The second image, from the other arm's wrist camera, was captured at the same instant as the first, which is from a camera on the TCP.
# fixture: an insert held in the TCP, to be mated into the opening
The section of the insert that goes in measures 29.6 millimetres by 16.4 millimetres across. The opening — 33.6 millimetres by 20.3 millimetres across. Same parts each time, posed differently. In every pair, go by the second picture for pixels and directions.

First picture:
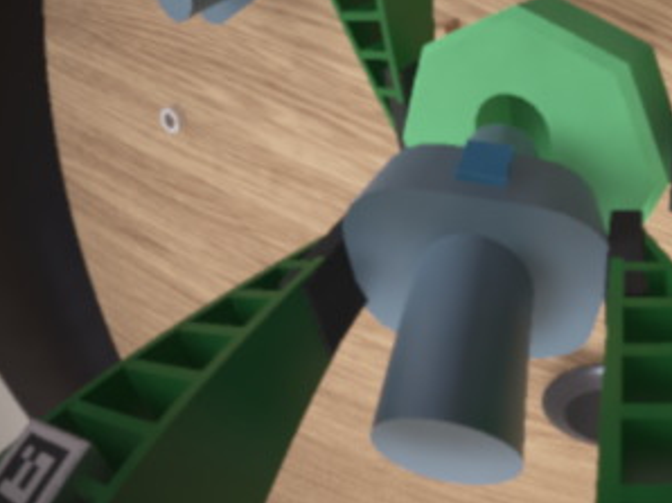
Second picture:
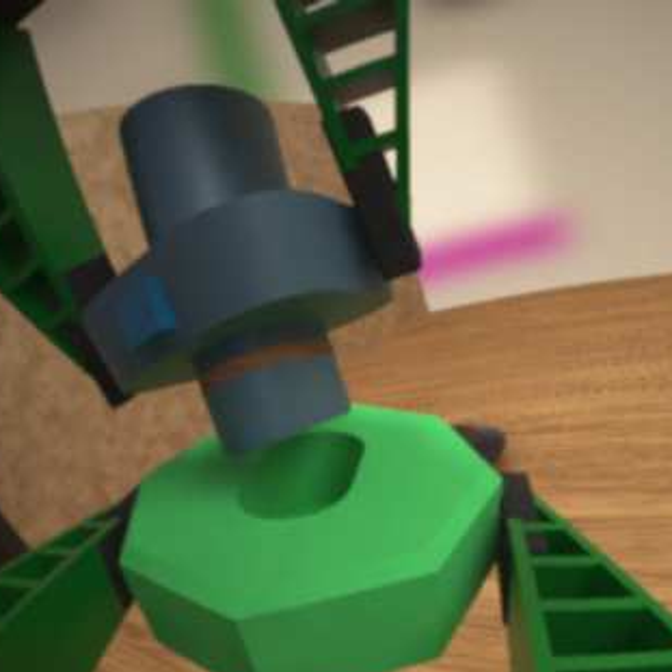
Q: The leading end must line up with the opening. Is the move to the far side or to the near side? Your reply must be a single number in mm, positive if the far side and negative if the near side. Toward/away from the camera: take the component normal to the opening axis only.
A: 0.2
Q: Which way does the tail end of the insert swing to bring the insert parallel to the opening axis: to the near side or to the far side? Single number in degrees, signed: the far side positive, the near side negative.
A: -22
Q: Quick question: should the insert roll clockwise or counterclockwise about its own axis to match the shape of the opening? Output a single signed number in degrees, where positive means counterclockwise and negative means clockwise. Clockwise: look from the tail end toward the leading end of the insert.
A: 14
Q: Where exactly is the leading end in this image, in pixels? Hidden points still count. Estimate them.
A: (293, 433)
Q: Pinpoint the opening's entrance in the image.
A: (304, 468)
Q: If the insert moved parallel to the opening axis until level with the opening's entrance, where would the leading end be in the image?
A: (299, 470)

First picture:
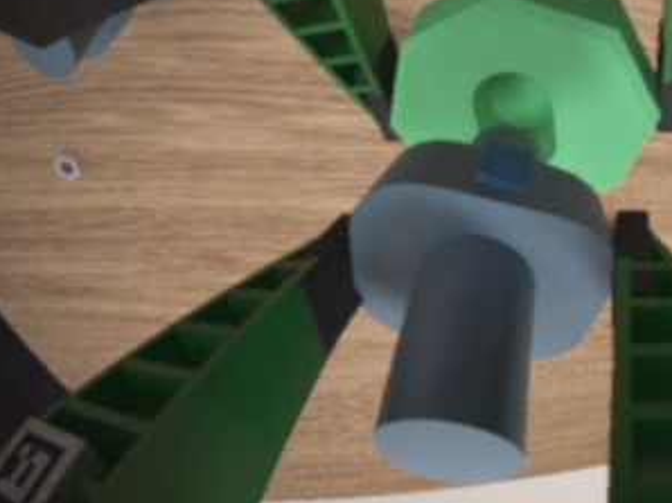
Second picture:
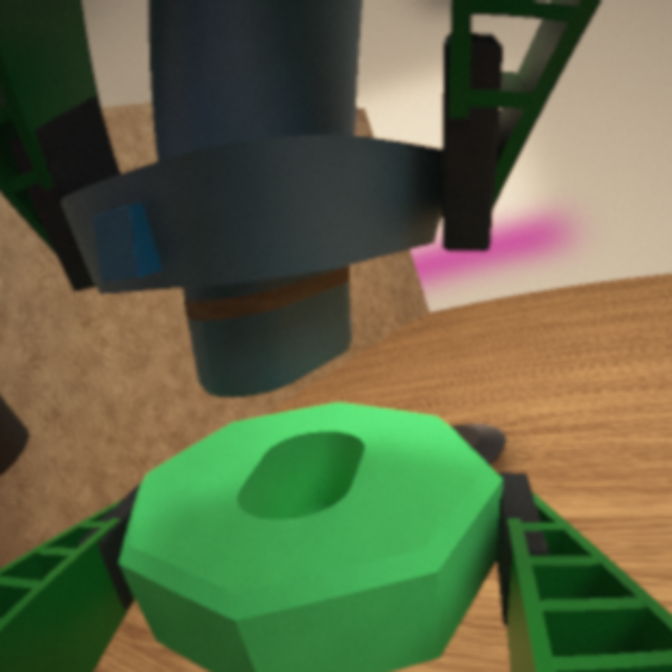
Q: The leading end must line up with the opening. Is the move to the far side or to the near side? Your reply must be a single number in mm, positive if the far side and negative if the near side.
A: 4.1
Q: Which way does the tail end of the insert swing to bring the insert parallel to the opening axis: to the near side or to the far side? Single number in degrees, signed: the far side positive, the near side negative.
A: 3
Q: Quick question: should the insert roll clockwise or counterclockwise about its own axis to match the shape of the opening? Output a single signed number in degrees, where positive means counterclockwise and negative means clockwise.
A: 21
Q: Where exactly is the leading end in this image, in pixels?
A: (280, 363)
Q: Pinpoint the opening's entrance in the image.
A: (304, 468)
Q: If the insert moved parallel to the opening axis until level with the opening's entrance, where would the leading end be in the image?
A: (298, 480)

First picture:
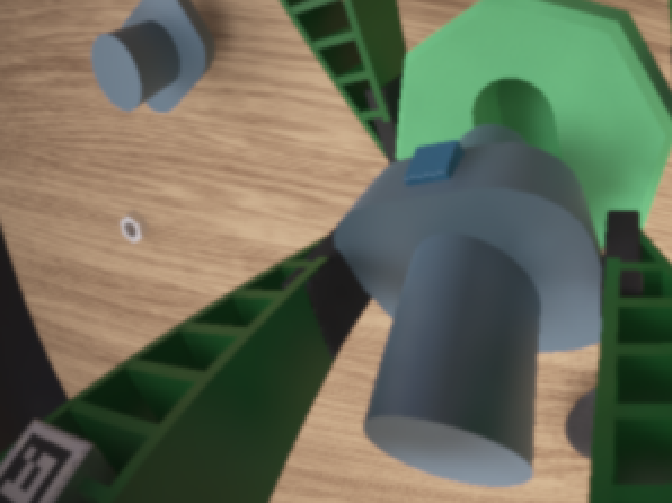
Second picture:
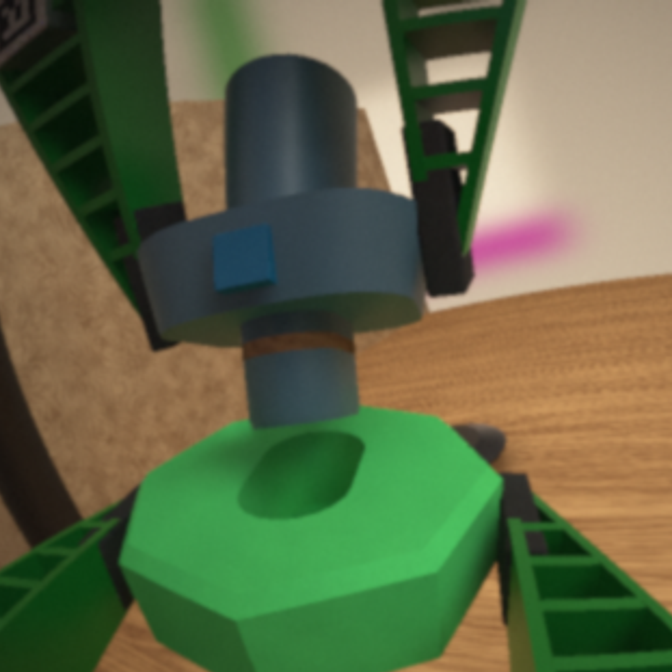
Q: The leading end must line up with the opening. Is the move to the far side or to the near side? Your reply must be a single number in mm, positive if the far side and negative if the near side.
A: -2.3
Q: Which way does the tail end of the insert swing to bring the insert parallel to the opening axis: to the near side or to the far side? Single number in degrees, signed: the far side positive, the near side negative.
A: -20
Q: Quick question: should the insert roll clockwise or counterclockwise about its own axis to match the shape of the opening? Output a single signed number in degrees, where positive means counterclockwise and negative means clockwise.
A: -1
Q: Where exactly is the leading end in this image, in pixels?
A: (309, 420)
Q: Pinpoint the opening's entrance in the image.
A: (304, 468)
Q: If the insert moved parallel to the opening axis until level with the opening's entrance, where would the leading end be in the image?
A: (315, 461)

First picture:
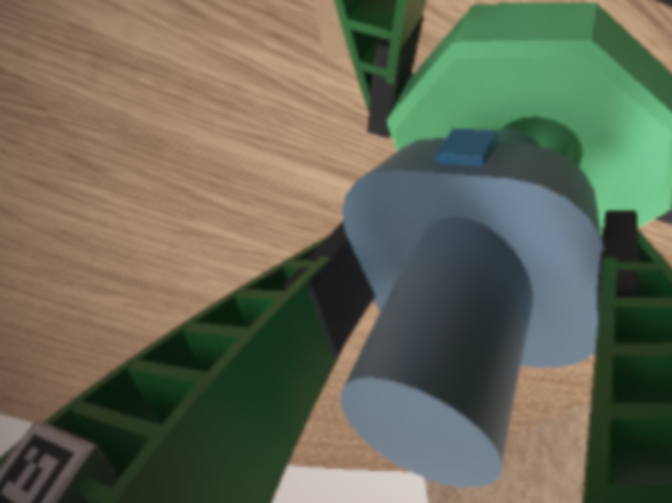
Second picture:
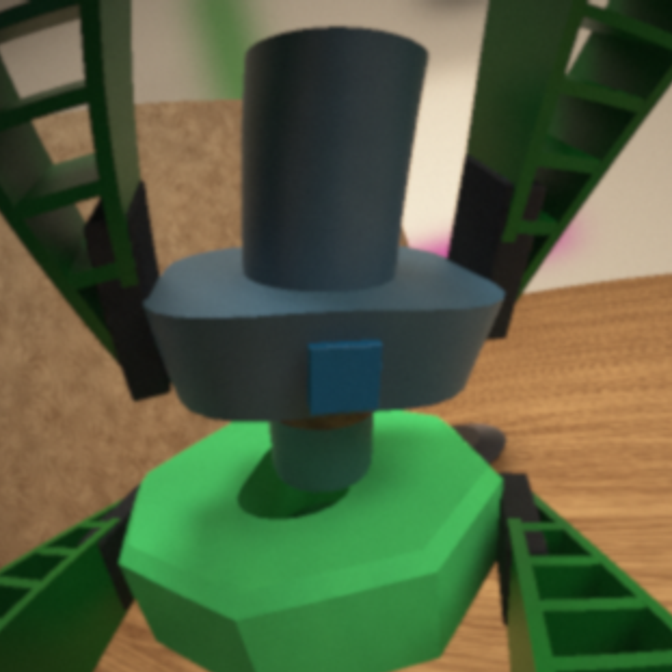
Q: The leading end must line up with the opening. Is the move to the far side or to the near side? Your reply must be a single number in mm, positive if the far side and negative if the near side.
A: 1.1
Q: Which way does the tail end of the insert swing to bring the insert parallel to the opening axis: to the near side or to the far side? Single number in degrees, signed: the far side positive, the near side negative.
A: 7
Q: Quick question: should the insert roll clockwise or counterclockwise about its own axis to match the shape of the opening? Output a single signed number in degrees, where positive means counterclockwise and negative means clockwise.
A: -22
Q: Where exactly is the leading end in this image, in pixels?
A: (317, 446)
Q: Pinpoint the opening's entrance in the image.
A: (304, 468)
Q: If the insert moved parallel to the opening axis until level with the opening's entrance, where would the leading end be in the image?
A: (320, 468)
